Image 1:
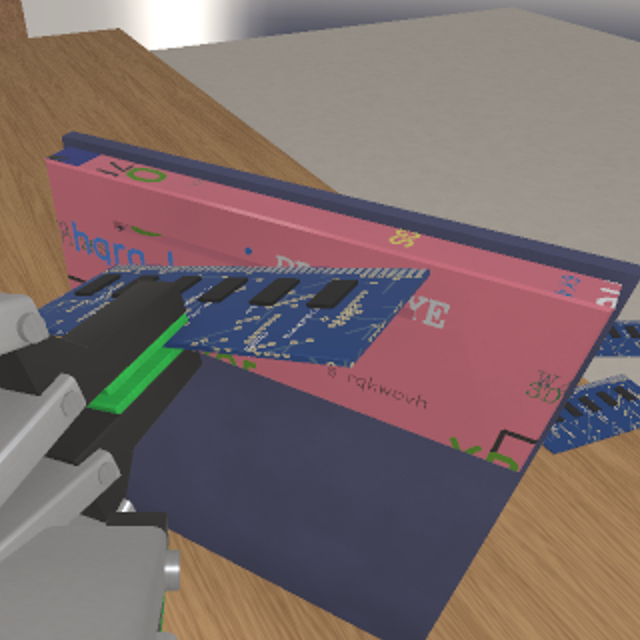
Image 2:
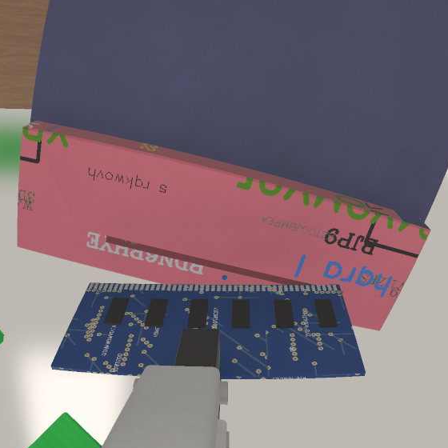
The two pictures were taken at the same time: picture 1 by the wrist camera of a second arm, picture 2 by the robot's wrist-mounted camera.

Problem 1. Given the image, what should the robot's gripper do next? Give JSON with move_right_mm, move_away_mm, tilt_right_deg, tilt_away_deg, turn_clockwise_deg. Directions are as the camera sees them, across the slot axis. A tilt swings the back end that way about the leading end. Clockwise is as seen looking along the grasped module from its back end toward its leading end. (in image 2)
{"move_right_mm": 5.1, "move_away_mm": -3.3, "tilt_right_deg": 0, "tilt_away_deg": -4, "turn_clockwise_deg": 15}
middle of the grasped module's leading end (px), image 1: [247, 269]
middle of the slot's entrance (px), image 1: [247, 265]
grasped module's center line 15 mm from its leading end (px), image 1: [216, 291]
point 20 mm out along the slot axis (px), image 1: [209, 298]
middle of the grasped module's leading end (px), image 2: [211, 286]
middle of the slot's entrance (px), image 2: [227, 268]
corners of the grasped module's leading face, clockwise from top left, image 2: [95, 282], [332, 284], [332, 287], [96, 285]
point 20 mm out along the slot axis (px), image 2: [225, 297]
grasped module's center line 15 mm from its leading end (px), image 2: [209, 312]
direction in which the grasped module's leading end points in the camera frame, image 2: [0.01, -0.52, 0.85]
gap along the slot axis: 8.4 mm
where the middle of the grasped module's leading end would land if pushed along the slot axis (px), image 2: [213, 274]
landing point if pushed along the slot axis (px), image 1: [262, 255]
